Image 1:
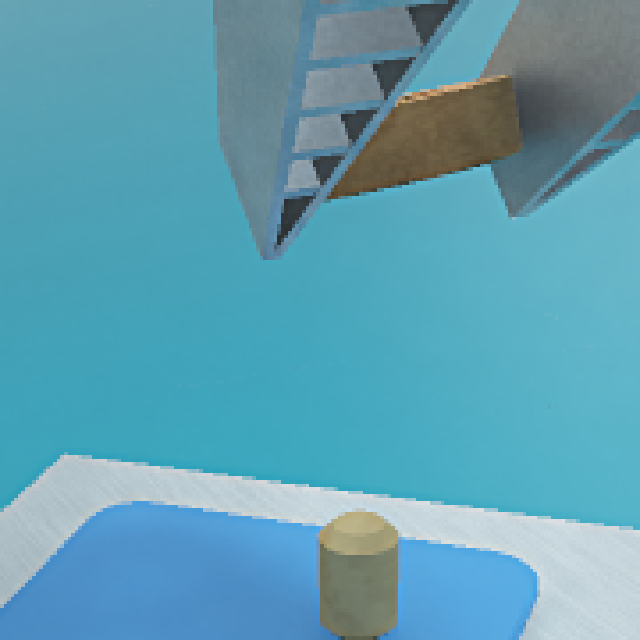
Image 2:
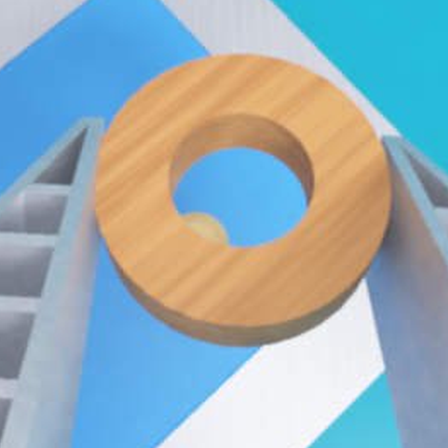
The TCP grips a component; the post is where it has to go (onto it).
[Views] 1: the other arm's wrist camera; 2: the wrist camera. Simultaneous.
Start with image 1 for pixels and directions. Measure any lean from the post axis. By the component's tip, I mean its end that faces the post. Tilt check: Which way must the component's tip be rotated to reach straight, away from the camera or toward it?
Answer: The tip must be rotated 11.4° away from the camera.

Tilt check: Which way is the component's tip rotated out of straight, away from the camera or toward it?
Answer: The tip is rotated 11.4° toward the camera.

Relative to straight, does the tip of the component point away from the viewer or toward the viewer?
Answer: toward

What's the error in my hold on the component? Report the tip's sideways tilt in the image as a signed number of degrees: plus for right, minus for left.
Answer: 10.1°

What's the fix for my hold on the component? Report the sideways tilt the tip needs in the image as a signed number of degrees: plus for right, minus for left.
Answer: -10.1°

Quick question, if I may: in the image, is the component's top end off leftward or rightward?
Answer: It is off 10.1° leftward.

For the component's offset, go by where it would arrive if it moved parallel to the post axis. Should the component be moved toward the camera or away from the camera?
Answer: toward the camera

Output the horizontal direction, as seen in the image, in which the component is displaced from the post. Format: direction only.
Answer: right

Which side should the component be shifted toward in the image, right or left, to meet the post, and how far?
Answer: Left, 3 mm

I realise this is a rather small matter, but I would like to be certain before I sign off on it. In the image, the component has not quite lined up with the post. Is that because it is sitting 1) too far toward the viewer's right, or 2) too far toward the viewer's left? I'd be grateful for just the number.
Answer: 1
